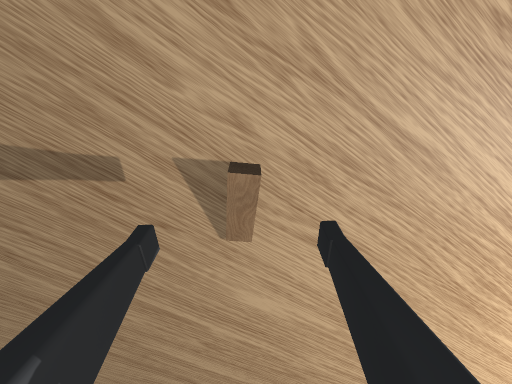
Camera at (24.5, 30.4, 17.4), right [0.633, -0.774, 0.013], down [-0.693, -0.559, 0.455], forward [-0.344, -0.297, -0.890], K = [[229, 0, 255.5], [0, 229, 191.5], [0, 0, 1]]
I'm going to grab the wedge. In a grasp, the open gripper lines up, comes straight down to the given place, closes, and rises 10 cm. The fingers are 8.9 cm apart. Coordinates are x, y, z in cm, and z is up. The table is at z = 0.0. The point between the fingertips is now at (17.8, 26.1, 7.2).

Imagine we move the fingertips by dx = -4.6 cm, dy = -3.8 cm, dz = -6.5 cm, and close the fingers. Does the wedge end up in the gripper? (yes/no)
no
